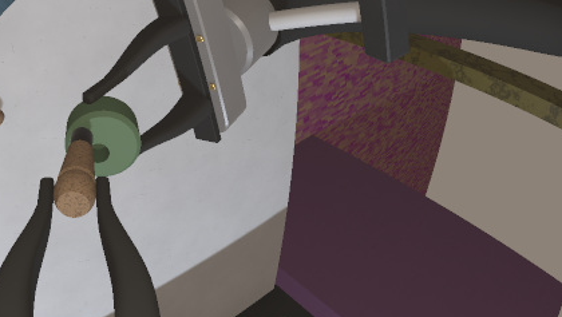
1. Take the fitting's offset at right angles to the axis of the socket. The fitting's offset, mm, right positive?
-8 mm
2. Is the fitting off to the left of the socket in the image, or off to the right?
It's off to the left.
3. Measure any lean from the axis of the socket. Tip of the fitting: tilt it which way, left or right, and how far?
2° to the left
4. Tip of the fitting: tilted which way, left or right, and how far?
2° to the right
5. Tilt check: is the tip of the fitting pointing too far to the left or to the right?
right
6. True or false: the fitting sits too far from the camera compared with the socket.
False
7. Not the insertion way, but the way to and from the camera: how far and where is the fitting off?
12 mm too close to the camera
